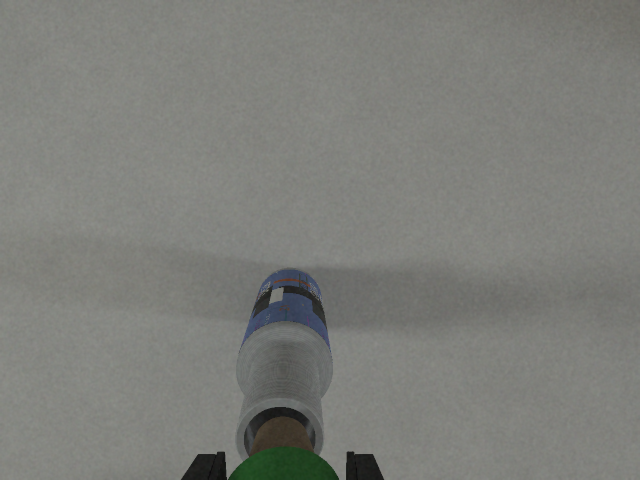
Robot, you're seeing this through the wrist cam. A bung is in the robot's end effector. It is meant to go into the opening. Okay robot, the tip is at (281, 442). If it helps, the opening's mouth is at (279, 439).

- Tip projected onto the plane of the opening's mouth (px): (282, 436)
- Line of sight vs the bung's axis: 31 degrees
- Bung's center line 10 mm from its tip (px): (282, 466)
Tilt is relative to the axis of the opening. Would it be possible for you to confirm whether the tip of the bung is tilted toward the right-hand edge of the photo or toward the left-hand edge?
It is tilted toward the left-hand edge.
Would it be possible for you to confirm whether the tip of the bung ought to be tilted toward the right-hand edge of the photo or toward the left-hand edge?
It ought to be tilted toward the right-hand edge.
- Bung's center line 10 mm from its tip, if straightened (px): (280, 469)
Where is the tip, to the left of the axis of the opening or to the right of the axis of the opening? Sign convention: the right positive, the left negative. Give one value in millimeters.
1
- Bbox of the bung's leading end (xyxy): [254, 416, 308, 467]
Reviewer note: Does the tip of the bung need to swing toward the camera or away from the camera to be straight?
The tip needs to swing 5° toward the camera.
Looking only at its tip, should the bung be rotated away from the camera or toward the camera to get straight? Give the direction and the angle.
Toward the camera, 5°
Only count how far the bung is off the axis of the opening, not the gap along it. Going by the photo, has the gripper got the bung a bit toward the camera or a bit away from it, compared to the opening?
A bit toward the camera, 1 mm.
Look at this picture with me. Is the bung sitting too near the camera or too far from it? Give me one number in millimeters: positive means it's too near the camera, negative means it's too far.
+1 mm
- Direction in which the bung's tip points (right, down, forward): [-0.10, -0.09, 0.99]
